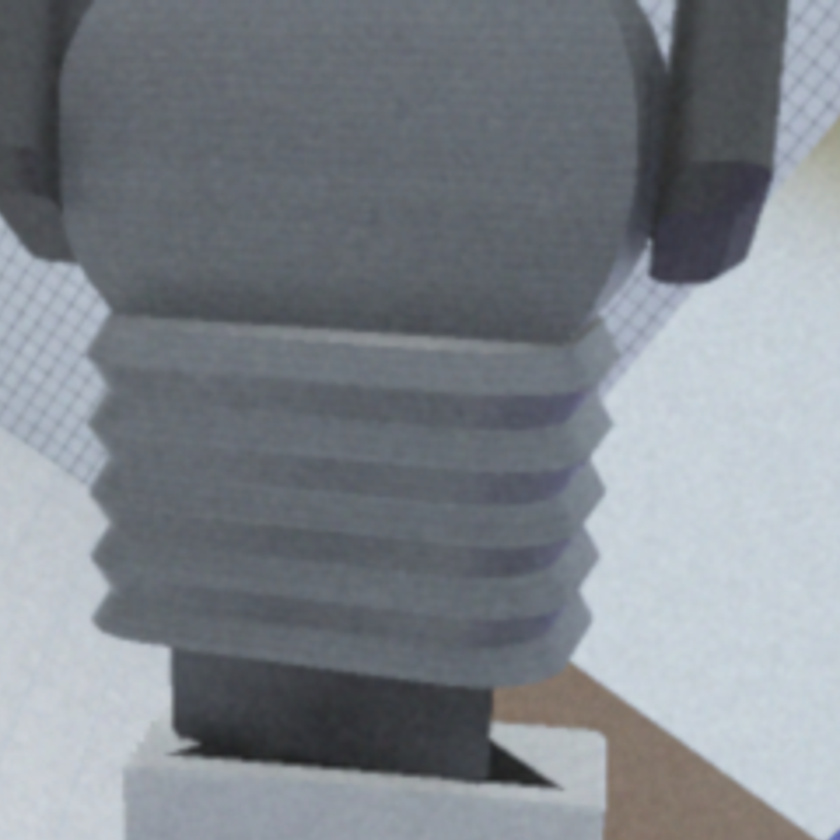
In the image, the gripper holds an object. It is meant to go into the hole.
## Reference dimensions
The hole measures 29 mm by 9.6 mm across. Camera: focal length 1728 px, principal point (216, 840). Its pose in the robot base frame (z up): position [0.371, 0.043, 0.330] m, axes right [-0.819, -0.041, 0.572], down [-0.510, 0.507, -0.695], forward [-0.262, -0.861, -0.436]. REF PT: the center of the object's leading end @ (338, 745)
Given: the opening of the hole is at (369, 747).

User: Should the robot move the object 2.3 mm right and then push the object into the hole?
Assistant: Not yet. Turn the object 9° counterclockwise, as seen from its back end. Then make that move, and push it straight in.

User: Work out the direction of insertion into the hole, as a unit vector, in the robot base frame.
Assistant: [-0.57, 0.09, -0.82]

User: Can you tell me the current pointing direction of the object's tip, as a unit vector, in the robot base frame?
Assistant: [-0.57, 0.09, -0.82]

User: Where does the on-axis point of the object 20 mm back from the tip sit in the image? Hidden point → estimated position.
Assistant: (349, 477)

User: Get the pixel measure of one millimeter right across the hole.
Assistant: 13.5

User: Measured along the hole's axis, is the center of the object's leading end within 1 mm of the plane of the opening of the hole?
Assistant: yes

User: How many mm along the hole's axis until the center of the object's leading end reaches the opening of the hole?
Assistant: 0.1 mm

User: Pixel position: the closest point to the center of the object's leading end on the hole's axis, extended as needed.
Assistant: (369, 745)

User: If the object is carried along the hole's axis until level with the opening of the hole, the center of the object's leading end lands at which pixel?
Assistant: (338, 747)

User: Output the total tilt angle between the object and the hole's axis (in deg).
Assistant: 0
